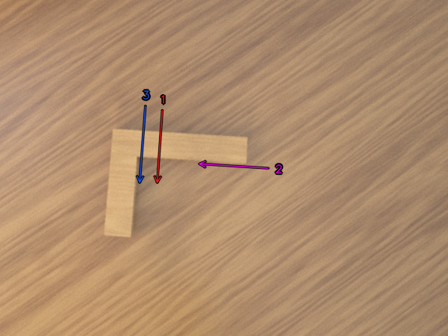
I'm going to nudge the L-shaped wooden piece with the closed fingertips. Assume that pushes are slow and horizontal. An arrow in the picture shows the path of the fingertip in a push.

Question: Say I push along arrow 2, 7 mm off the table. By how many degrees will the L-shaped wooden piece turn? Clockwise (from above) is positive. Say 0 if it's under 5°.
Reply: 0
